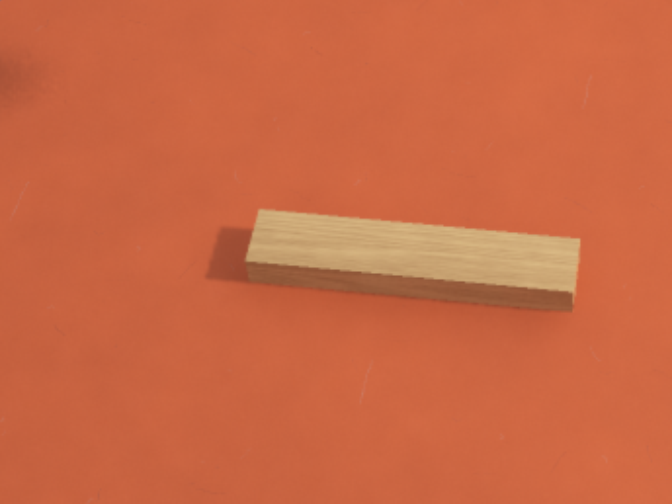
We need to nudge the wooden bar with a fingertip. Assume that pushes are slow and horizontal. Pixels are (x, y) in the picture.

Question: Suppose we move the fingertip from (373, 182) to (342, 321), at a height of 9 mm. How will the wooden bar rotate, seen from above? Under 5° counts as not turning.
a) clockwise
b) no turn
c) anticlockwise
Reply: c
